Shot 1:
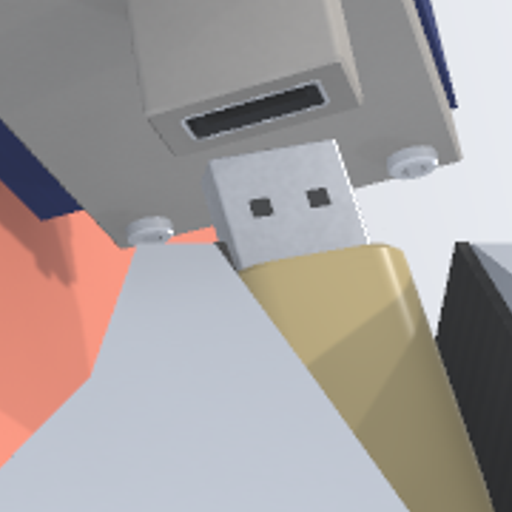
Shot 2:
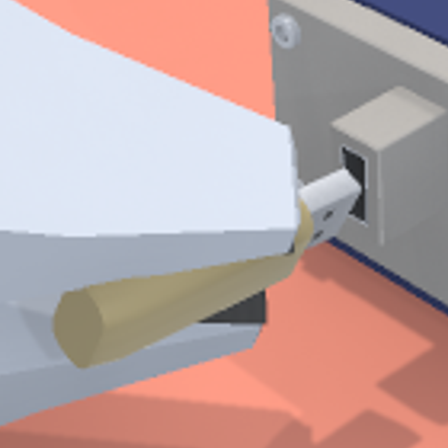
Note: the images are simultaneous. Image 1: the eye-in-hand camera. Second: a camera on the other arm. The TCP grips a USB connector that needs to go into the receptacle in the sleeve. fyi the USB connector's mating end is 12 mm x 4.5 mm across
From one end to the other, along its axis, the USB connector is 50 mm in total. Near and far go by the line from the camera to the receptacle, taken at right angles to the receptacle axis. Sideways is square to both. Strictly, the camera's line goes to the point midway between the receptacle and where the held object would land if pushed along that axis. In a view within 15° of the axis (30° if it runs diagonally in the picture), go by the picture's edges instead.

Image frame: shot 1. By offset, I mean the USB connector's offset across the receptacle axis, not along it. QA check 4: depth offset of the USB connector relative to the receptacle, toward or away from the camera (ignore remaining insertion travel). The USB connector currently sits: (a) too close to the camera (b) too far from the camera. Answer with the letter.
b
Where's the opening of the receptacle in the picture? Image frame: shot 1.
[254, 111]
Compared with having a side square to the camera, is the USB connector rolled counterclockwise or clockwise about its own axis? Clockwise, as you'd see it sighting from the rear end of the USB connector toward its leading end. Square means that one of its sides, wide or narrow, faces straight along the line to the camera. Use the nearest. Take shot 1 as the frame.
Clockwise
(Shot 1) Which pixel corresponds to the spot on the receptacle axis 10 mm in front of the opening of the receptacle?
[274, 210]
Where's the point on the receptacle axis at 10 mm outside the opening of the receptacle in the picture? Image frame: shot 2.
[307, 213]
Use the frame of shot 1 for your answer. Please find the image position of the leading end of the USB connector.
[266, 159]
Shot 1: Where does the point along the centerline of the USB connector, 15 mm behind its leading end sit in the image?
[314, 306]
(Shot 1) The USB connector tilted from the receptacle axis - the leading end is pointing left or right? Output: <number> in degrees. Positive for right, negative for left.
-6
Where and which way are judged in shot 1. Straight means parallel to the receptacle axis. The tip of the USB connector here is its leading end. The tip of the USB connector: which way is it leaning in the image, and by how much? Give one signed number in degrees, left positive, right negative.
6°
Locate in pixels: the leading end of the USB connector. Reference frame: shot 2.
[341, 201]
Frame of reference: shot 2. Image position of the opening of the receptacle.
[355, 185]
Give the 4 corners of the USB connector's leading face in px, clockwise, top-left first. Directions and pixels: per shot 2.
[345, 166], [363, 188], [337, 235], [319, 213]
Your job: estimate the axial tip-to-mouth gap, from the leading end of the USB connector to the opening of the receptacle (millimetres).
4
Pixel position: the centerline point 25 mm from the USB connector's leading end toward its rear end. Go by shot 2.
[216, 260]
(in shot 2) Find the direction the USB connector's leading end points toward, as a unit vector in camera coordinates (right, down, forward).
[0.79, -0.29, 0.54]
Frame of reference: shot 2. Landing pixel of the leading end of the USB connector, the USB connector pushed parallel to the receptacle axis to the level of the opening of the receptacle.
[361, 189]
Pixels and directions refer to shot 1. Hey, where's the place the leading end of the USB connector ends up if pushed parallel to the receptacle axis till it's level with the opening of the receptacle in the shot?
[258, 117]
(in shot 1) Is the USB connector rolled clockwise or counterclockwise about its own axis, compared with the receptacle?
Clockwise
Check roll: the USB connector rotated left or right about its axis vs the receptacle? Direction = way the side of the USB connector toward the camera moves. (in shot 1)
Right
